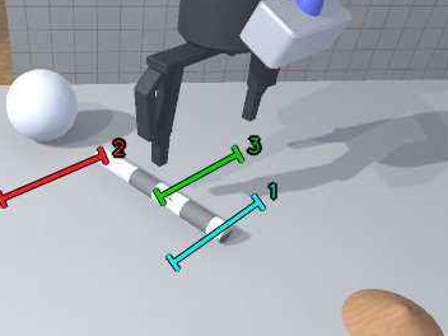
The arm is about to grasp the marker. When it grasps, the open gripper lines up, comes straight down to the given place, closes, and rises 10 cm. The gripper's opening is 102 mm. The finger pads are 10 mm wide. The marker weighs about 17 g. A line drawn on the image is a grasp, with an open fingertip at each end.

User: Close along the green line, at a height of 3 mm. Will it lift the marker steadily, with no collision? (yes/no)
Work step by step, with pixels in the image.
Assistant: Open fingertips: (159, 196) and (237, 154)
Way in: a finger hits the marker at (156, 182).
Answer: no
